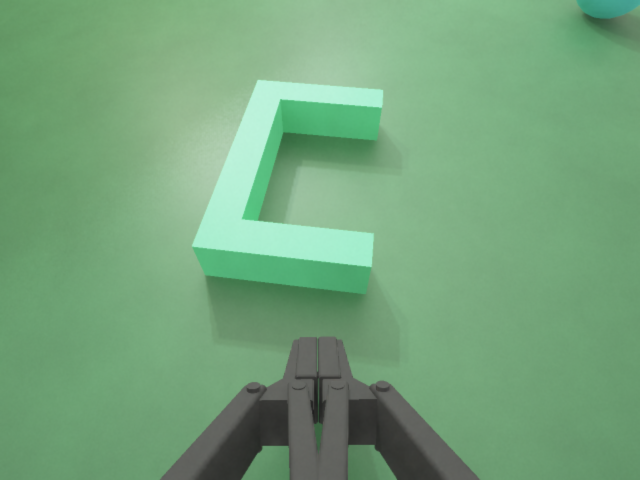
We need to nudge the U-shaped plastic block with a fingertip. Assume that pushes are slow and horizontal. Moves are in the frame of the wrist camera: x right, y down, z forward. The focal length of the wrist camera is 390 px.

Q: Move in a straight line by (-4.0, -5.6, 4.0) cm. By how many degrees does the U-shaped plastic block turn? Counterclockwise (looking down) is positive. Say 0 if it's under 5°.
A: -9
